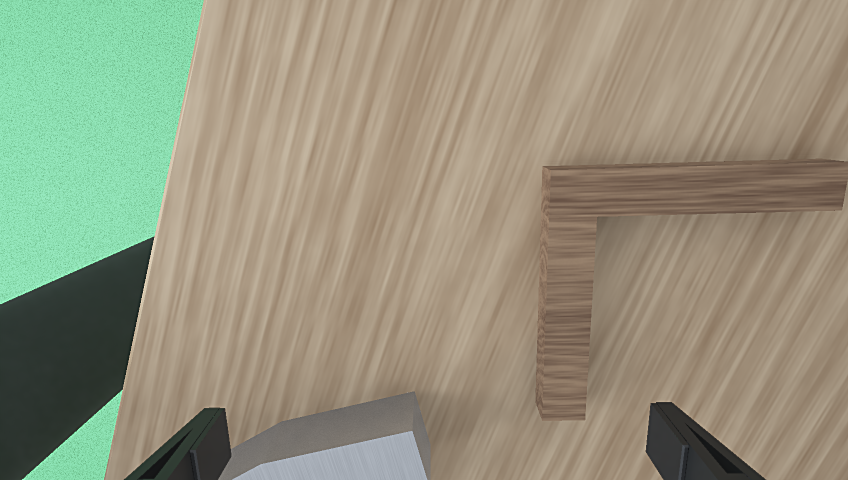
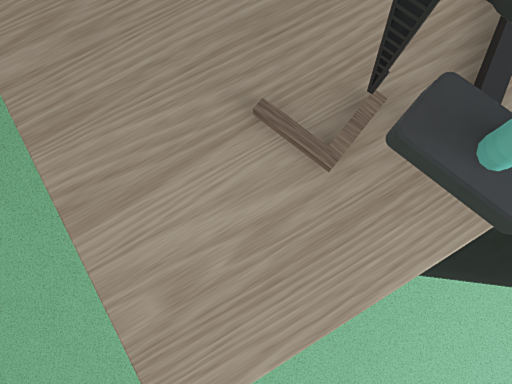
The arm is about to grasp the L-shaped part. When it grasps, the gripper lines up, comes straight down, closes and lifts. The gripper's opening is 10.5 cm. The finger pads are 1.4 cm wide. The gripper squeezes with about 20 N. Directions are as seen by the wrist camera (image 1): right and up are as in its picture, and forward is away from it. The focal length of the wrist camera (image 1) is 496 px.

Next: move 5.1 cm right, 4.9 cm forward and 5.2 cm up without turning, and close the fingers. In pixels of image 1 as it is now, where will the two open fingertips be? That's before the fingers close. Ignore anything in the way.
[429, 230] and [730, 224]

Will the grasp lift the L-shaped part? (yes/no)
no

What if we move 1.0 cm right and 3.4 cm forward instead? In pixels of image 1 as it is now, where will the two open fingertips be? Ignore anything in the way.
[302, 390] and [631, 386]

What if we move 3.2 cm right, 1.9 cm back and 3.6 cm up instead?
[341, 299] and [836, 291]

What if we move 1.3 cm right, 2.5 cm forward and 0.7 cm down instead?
[305, 424] and [655, 420]

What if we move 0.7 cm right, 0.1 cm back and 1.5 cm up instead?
[253, 374] and [677, 368]

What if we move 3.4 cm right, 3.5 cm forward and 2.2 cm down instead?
[375, 458] and [702, 455]

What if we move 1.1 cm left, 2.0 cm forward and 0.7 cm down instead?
[217, 428] and [576, 424]
